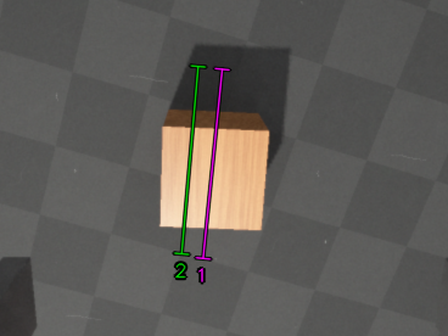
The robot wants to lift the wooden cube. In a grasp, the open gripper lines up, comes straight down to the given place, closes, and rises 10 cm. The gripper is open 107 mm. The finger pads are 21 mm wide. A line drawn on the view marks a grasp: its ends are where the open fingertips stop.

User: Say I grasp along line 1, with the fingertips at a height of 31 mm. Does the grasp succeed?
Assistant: Yes.
